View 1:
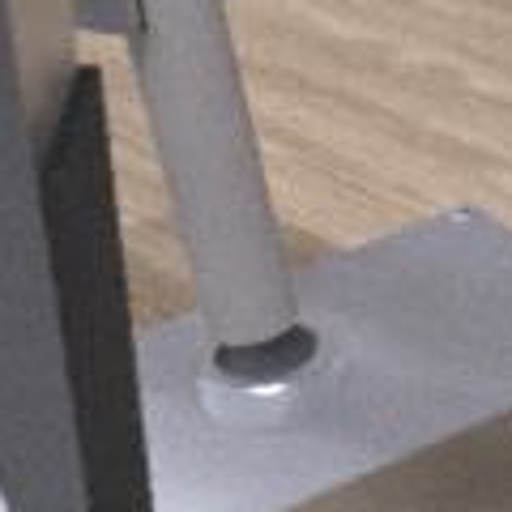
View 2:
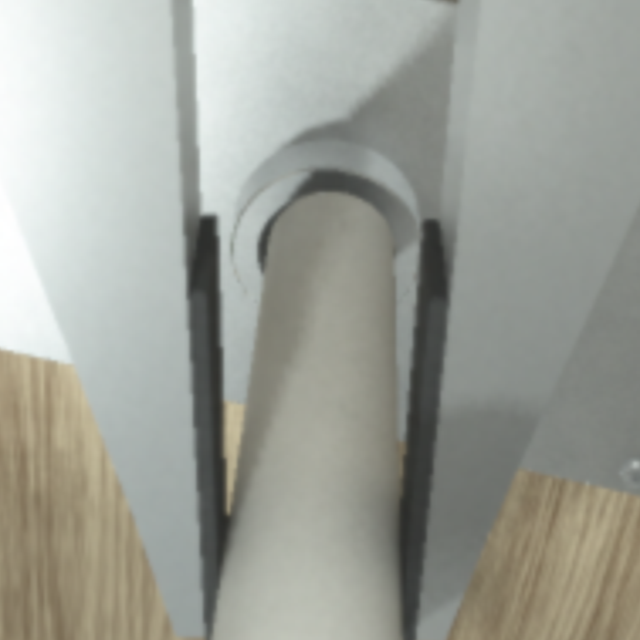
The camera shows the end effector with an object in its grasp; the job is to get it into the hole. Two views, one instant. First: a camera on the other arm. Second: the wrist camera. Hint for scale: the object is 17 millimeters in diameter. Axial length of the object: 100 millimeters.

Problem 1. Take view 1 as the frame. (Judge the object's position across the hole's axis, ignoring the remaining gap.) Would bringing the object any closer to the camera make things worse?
No

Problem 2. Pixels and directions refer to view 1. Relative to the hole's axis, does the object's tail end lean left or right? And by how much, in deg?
Left, 4 degrees

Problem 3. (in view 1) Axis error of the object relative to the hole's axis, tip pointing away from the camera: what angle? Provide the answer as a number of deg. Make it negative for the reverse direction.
-3

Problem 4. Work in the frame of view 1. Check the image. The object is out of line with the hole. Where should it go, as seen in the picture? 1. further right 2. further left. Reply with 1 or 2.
1

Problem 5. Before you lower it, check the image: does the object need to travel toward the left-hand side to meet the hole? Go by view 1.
No
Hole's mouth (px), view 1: (266, 349)
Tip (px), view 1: (252, 320)
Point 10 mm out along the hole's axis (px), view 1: (257, 302)
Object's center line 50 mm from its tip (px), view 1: (184, 60)
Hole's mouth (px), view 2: (326, 254)
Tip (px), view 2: (331, 251)
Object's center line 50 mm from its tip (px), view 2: (318, 466)
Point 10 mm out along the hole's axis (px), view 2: (325, 293)
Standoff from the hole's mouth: 4.7 mm
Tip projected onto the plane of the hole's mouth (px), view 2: (331, 233)
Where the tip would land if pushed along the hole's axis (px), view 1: (256, 342)

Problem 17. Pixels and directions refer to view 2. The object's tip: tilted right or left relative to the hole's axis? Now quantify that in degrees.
Right, 1 degree
